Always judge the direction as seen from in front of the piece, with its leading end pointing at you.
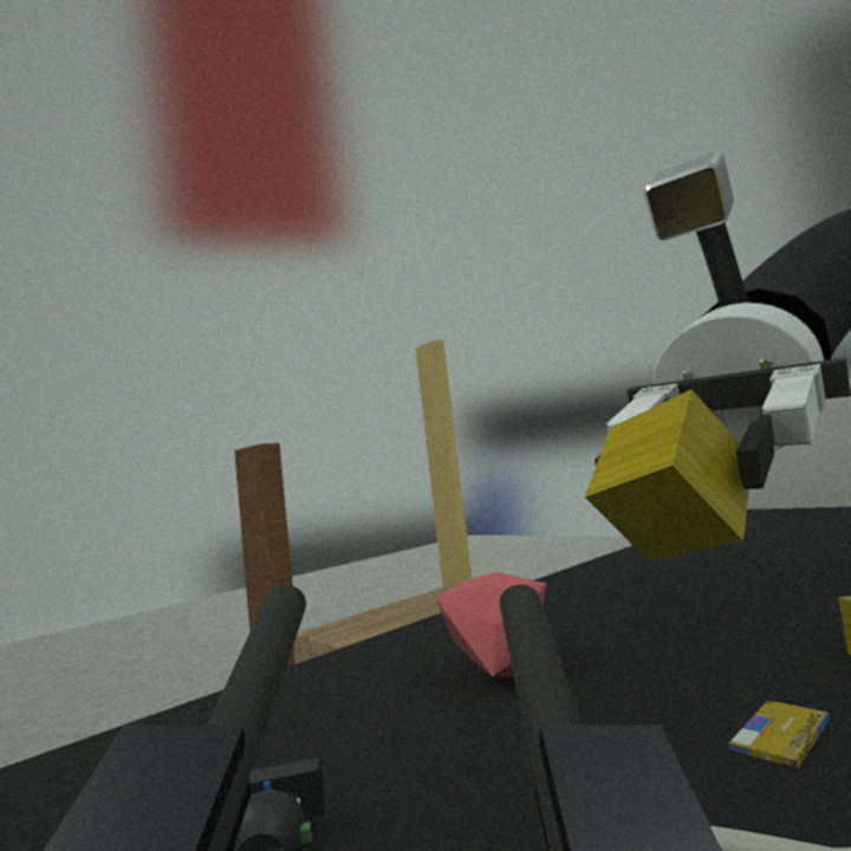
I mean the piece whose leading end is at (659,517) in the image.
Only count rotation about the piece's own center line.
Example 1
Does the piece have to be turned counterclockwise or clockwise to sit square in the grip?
clockwise

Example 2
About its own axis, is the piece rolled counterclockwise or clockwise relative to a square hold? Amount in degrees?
counterclockwise, 21 deg
